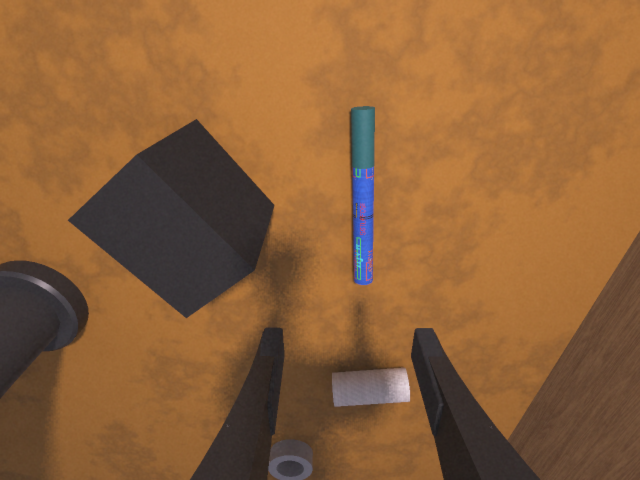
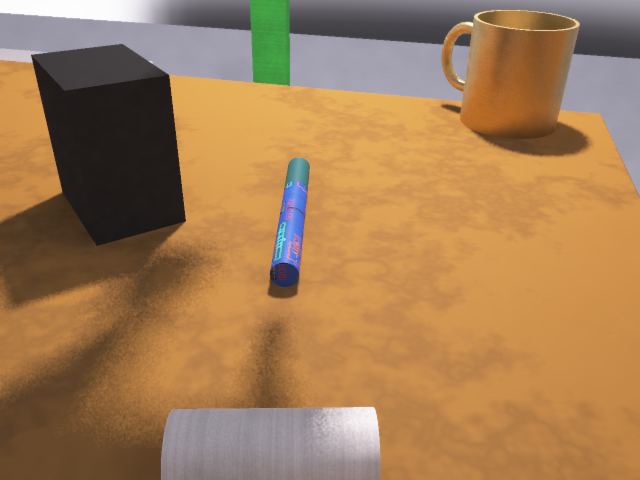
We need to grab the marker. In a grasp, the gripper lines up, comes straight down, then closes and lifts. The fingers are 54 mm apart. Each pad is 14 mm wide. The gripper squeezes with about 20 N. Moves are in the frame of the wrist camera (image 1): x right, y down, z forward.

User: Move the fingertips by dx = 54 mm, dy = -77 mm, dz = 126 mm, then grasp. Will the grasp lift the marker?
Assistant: No.

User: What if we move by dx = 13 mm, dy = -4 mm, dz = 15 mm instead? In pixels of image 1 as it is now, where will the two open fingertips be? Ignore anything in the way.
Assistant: [314, 325] and [431, 325]

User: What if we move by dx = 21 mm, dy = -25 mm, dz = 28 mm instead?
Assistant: [331, 277] and [440, 277]
